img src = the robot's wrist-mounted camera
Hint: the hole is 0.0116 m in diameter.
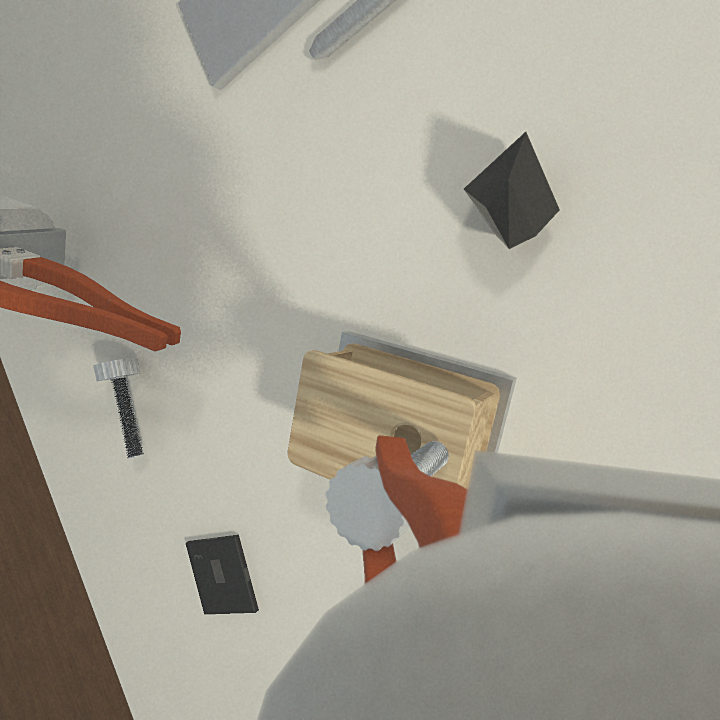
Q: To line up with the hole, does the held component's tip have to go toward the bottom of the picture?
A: No
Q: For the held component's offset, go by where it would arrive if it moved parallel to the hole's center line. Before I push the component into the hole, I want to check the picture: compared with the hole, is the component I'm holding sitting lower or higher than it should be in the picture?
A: lower
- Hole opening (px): (405, 440)
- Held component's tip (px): (436, 453)
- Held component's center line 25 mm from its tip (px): (409, 473)
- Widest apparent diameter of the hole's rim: 31 px
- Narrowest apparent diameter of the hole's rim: 27 px
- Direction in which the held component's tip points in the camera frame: [0.47, -0.11, 0.88]
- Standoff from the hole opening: 4.4 mm
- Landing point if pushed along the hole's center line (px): (440, 450)
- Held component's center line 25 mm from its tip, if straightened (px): (408, 473)
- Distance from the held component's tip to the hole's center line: 13.9 mm
